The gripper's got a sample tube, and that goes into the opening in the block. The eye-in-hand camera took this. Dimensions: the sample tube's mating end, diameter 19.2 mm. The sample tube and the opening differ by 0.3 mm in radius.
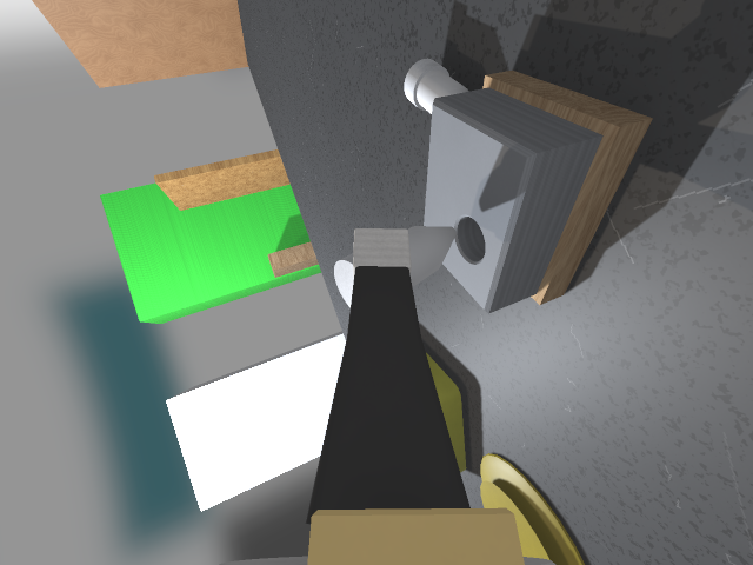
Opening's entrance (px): [468, 240]
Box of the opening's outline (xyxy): [455, 217, 483, 262]
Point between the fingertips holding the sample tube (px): [379, 265]
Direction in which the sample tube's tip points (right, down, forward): [0.74, -0.46, 0.49]
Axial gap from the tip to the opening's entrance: 9 mm
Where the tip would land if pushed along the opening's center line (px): [469, 226]
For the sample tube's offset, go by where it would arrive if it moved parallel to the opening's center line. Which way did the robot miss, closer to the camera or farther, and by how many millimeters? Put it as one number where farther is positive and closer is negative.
-4 mm
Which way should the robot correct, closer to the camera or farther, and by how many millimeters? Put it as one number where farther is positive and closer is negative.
+4 mm
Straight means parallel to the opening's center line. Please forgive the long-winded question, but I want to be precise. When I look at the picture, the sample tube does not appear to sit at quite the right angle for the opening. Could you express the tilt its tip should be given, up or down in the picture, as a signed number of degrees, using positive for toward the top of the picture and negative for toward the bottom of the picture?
-10°
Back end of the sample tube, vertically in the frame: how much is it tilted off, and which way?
10°, down
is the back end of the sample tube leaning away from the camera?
no
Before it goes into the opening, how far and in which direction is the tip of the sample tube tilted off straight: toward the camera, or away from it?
15° away from the camera
